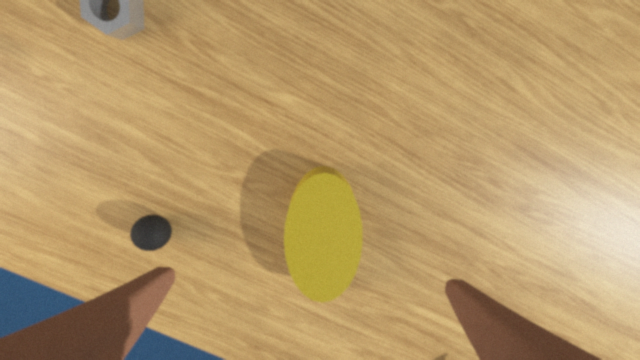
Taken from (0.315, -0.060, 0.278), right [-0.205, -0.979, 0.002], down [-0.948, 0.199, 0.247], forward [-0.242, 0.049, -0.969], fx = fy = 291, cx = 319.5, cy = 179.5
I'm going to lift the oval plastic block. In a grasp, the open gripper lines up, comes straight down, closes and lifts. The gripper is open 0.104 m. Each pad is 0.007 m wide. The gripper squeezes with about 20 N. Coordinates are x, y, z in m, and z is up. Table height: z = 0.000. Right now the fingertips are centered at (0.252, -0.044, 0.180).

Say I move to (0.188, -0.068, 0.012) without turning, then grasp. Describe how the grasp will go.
A finger hits the oval plastic block on the way in.

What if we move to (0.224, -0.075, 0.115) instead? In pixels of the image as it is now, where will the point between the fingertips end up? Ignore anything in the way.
(373, 250)

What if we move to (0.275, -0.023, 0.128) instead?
(267, 195)

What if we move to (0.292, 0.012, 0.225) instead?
(3, 290)
